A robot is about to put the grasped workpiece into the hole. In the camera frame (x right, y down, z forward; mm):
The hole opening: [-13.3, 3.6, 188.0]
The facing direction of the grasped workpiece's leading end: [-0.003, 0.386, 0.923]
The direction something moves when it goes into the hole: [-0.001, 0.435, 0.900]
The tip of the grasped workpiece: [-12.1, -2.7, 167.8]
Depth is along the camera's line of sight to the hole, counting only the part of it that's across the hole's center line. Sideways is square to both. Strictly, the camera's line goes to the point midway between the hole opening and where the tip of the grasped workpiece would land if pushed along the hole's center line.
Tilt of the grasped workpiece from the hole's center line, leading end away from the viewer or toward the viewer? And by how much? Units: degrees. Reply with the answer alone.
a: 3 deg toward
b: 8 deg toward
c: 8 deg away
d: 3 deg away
d

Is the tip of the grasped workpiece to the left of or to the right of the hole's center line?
right

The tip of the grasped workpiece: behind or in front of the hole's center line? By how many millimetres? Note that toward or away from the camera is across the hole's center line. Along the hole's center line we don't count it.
in front, 3.2 mm
